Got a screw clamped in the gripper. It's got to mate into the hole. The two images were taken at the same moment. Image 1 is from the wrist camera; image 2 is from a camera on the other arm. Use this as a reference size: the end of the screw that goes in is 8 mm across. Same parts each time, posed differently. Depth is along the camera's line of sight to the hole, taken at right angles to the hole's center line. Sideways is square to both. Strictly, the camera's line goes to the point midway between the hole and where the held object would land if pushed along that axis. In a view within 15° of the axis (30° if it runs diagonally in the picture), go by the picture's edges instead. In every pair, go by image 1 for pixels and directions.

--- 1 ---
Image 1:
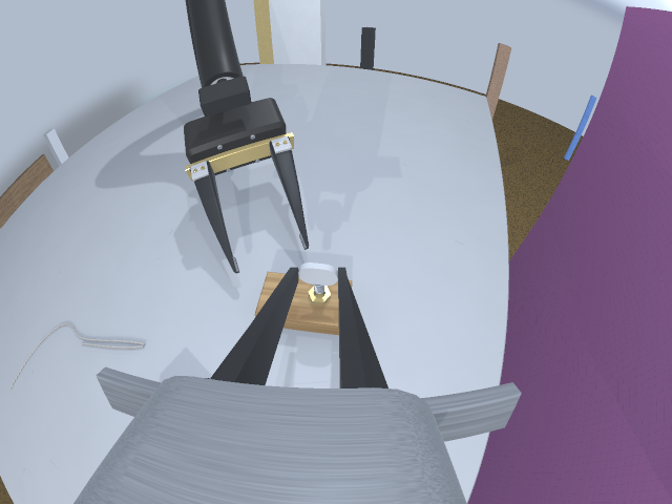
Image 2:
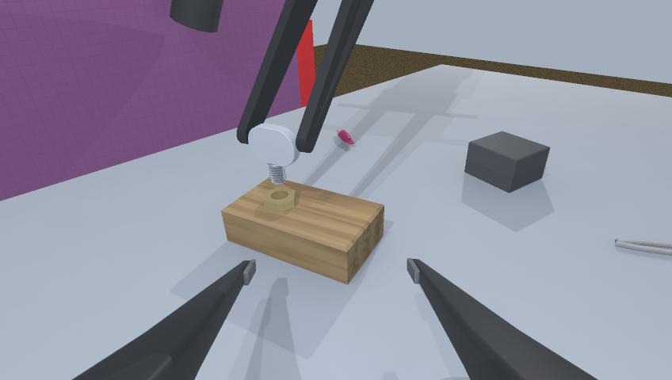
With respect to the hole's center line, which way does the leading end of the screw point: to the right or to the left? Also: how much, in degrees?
Left, 1 degree
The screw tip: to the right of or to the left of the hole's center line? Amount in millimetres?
Right, 0.3 mm
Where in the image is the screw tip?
[319, 289]

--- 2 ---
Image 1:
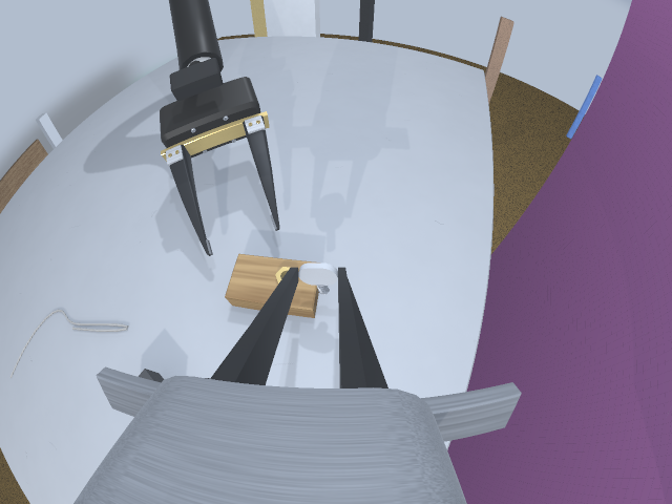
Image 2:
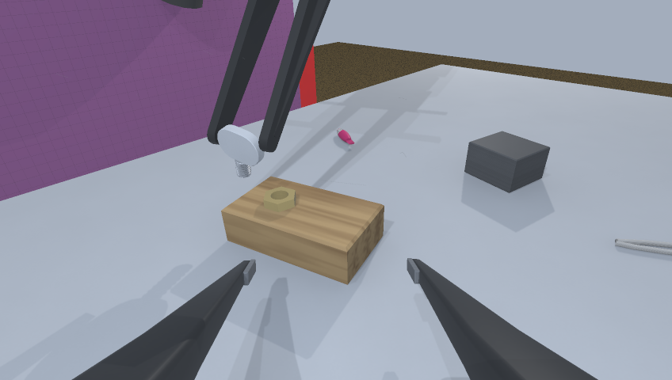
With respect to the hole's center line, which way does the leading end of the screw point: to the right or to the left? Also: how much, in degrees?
Right, 7 degrees
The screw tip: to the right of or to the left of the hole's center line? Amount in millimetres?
Right, 24.9 mm
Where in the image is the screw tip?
[324, 290]

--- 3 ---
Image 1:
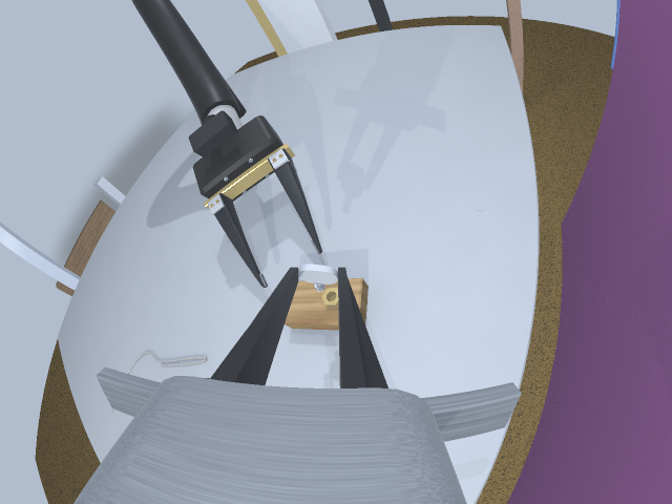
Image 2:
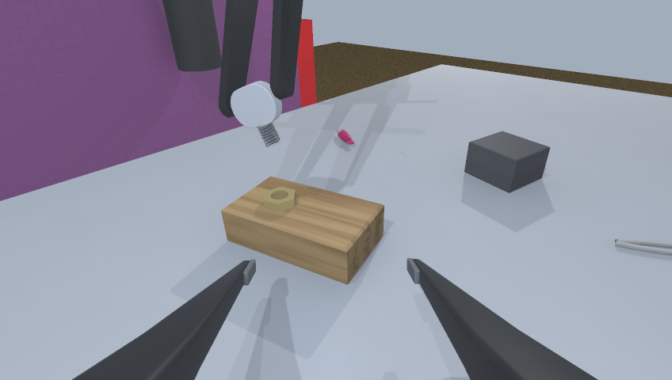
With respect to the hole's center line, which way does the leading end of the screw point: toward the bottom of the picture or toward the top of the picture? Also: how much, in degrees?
Down, 16 degrees
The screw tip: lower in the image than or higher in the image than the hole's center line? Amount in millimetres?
Lower, 0.6 mm
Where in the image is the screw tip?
[319, 286]

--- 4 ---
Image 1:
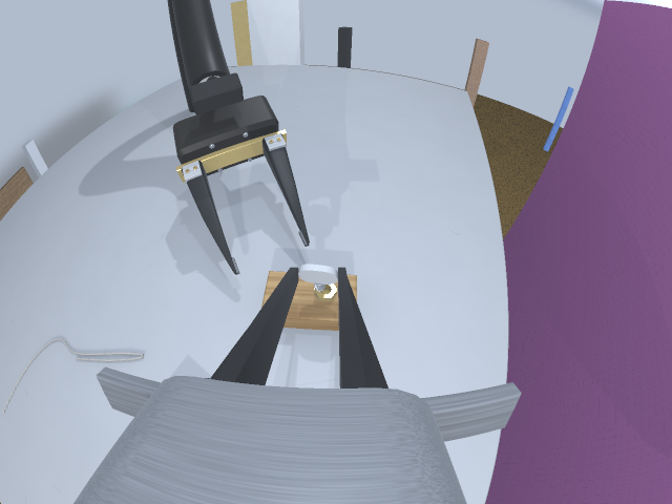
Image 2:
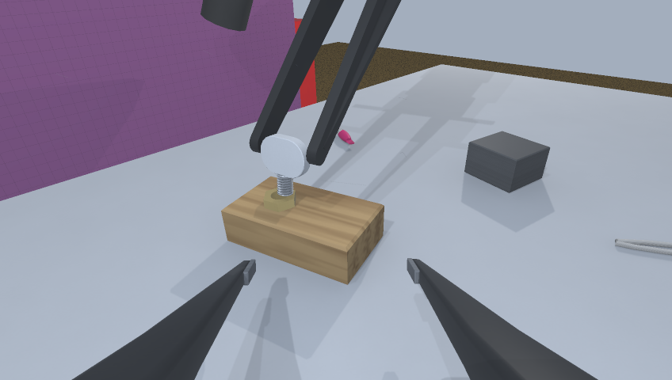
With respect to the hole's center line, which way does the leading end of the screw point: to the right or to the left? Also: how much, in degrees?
Right, 1 degree
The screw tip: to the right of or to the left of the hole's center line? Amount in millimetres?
Left, 4.1 mm
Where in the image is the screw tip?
[319, 286]

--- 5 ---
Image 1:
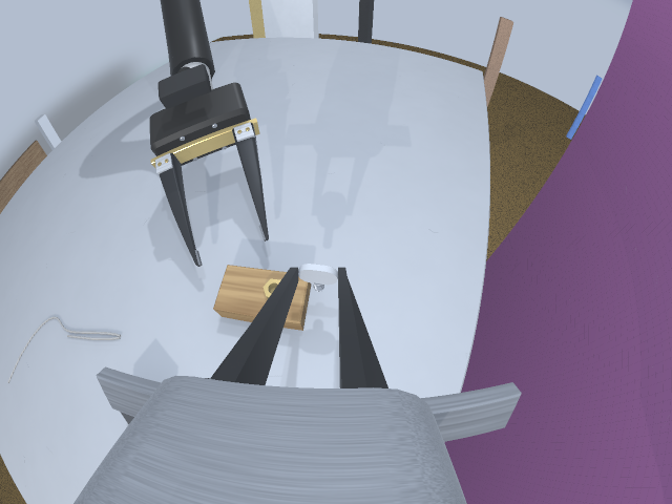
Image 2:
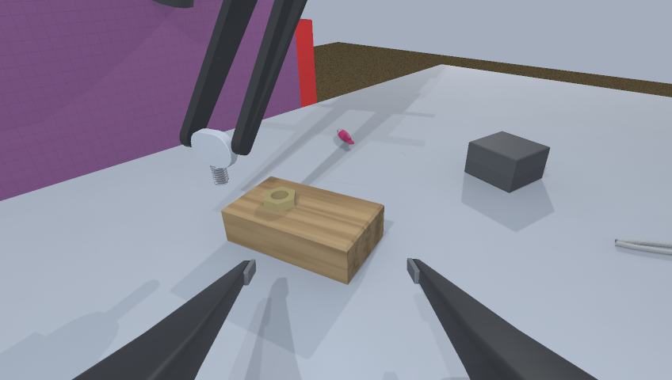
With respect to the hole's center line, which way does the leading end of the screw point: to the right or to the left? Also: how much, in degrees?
Left, 2 degrees
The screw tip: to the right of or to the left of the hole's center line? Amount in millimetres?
Right, 32.2 mm
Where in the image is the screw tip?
[319, 287]
